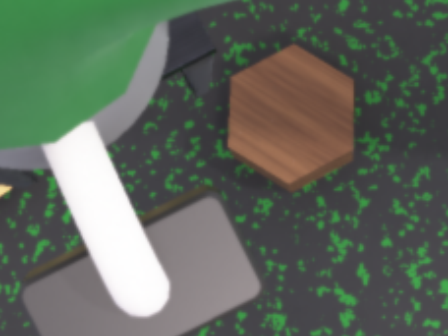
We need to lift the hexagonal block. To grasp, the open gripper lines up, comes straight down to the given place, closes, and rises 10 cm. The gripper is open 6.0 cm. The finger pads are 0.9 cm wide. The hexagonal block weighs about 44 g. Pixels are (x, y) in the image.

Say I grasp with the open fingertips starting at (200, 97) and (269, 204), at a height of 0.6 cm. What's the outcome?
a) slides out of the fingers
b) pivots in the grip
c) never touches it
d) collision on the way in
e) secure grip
a
